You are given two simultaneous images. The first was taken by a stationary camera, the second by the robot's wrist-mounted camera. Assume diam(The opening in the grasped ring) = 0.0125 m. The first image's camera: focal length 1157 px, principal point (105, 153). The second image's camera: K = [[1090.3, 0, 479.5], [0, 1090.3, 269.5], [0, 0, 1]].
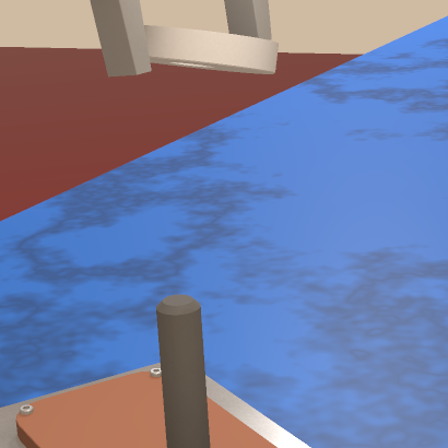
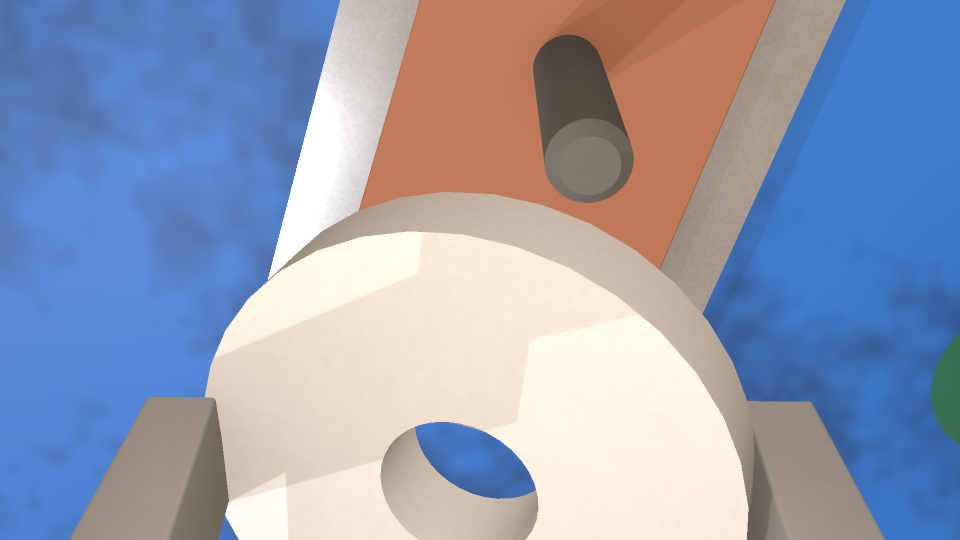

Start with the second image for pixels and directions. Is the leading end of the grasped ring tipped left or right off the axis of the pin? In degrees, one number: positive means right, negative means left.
16
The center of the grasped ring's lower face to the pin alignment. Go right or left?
Right
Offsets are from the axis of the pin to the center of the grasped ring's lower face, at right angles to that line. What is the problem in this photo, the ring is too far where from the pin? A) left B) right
A
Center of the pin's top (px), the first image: (177, 300)
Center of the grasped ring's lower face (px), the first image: (193, 65)
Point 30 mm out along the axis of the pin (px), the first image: (169, 191)
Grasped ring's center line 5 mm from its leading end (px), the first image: (195, 45)
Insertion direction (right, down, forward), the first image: [0.08, 0.97, 0.24]
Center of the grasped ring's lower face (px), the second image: (486, 435)
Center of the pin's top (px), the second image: (590, 166)
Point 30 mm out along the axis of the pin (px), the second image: (612, 262)
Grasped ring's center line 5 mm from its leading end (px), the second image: (468, 470)
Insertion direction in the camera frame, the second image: [0.01, -0.43, 0.90]
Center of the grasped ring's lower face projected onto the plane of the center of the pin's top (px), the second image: (489, 175)
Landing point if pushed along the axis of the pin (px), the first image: (207, 284)
